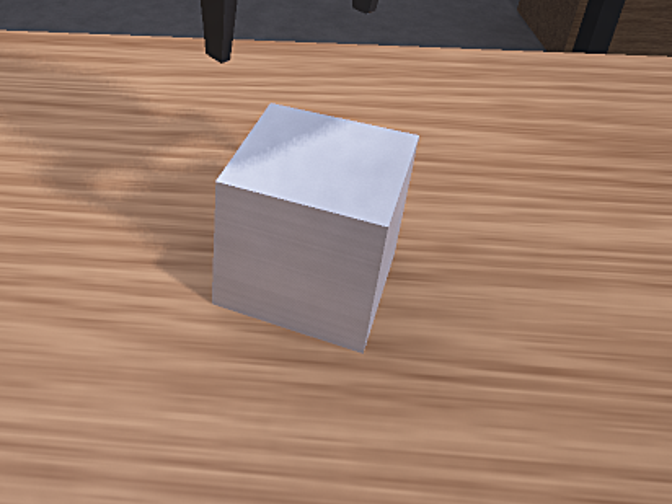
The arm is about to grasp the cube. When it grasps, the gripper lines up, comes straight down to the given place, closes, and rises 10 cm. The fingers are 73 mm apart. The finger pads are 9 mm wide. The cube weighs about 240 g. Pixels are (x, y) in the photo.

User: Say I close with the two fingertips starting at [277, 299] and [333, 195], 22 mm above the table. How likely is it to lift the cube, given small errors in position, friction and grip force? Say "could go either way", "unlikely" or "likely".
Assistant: could go either way
